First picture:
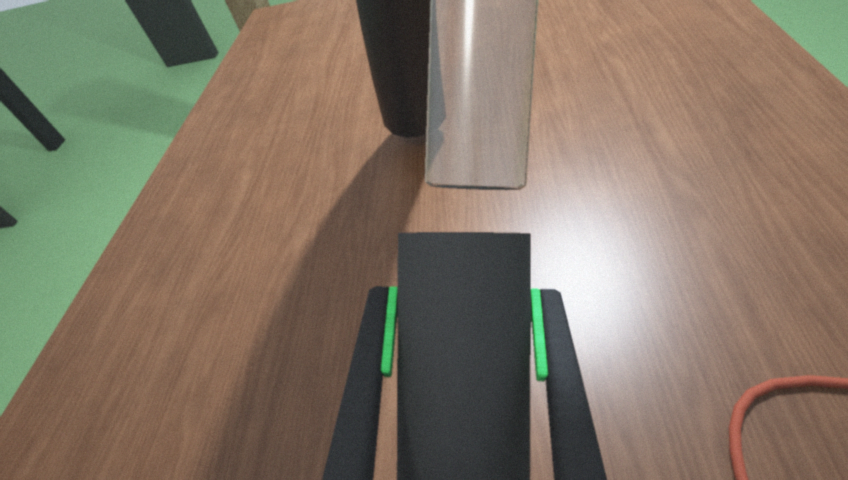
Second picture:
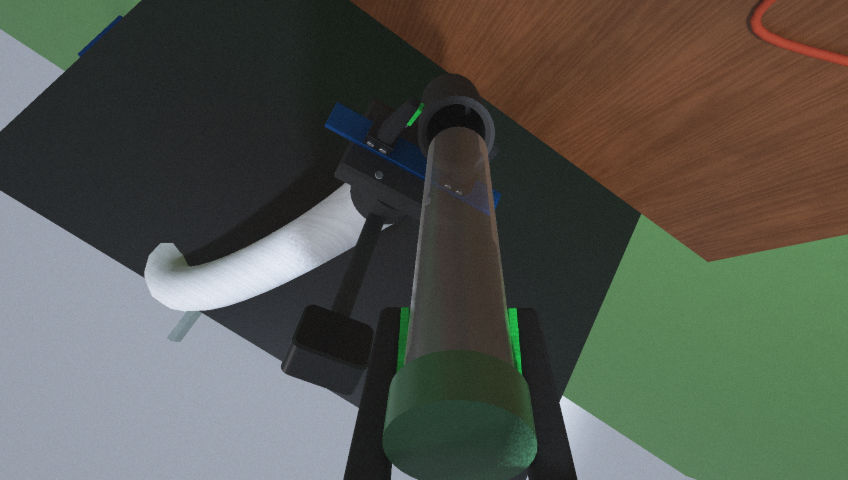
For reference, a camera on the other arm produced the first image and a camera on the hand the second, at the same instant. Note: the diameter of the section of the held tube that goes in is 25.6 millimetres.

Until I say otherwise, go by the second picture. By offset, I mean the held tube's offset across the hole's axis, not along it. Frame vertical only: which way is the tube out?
Toward the bottom
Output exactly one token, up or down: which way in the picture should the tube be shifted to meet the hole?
up
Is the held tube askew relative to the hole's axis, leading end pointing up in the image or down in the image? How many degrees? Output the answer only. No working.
9° up
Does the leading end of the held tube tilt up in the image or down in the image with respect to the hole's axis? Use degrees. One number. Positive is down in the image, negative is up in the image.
-9
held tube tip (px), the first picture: (474, 187)
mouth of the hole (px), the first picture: (463, 233)
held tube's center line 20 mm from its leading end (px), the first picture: (478, 106)
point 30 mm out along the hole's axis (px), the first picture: (464, 120)
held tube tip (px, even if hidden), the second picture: (457, 154)
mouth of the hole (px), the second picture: (456, 135)
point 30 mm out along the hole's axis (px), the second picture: (459, 154)
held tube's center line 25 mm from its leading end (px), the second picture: (457, 181)
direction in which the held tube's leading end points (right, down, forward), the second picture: [0.06, -0.58, 0.81]
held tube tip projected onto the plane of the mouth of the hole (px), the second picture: (456, 146)
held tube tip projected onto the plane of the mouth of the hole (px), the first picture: (474, 233)
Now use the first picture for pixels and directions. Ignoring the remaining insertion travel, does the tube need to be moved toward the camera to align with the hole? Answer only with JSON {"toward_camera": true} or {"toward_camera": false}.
{"toward_camera": false}
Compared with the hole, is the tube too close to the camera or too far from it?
Too close
